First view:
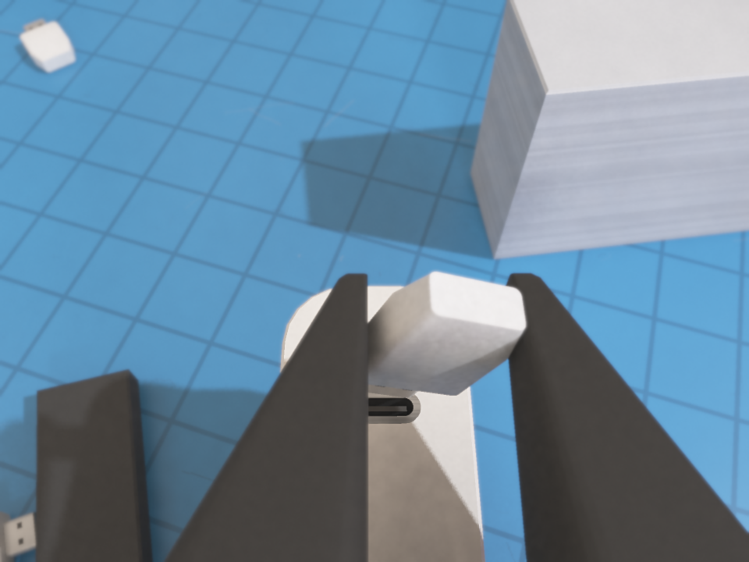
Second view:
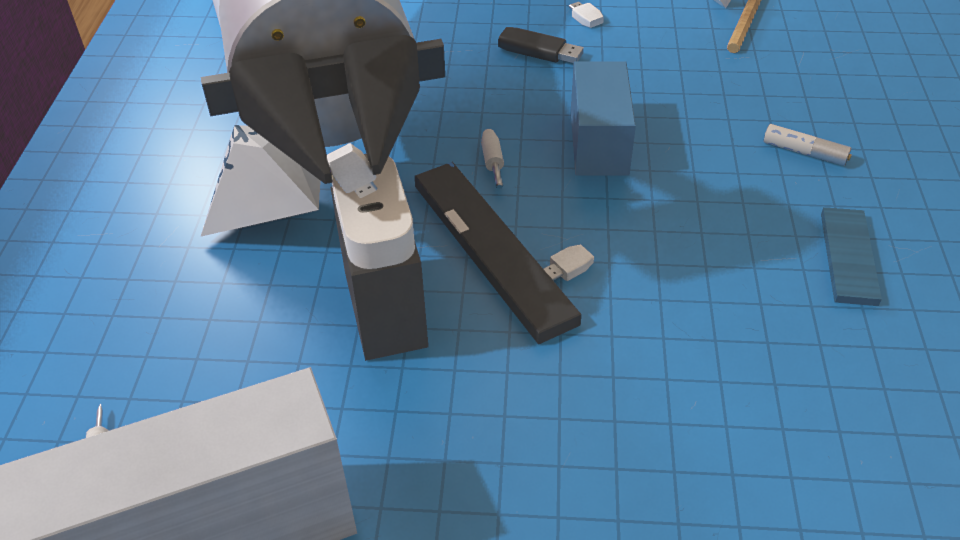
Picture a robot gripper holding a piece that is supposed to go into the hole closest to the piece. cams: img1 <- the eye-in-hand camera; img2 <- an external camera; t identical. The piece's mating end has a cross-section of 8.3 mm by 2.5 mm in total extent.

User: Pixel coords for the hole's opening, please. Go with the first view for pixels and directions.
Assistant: [383, 407]
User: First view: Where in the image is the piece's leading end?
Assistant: [385, 386]
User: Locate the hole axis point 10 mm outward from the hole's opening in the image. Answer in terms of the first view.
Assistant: [384, 381]
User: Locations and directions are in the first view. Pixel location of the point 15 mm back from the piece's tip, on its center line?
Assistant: [436, 339]
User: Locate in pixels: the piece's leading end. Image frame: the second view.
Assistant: [368, 192]
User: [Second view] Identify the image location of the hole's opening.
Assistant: [370, 207]
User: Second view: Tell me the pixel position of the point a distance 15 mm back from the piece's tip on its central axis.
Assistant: [351, 168]
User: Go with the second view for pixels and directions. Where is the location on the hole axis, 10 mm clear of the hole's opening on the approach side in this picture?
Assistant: [368, 188]
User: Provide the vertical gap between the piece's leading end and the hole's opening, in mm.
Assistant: 8
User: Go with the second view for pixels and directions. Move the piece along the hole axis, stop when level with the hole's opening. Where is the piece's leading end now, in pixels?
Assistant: [370, 207]
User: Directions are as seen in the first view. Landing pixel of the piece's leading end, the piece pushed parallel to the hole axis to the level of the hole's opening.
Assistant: [384, 406]
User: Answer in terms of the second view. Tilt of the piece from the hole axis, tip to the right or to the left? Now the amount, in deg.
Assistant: 21 degrees right
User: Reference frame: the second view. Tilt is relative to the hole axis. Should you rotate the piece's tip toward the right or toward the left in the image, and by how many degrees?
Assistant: Toward the left, 21°
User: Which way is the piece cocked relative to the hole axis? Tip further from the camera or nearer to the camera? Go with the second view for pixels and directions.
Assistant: Further
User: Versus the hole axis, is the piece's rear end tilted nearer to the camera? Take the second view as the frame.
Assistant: Yes
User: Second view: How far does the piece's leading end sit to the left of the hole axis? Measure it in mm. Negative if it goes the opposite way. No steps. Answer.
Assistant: 0
